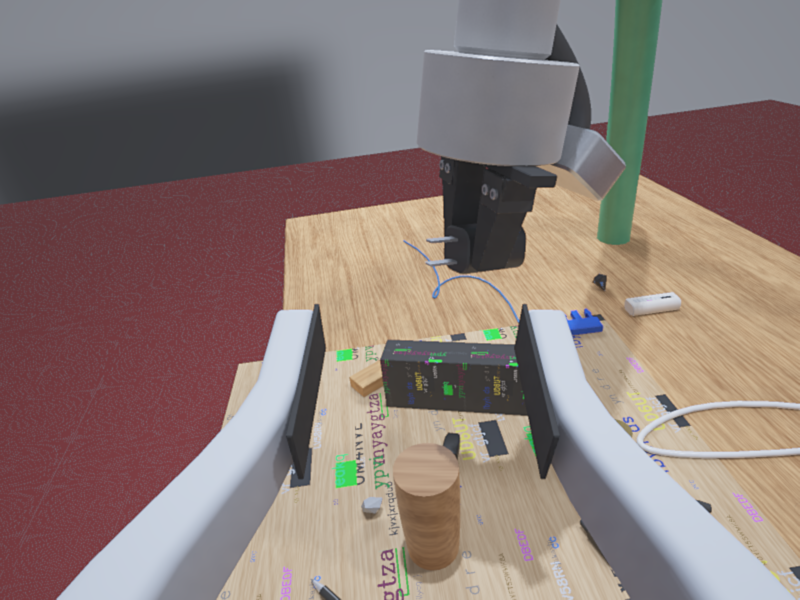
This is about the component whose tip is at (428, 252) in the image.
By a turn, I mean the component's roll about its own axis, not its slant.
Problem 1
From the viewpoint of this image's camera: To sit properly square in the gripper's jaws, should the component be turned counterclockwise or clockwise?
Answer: clockwise
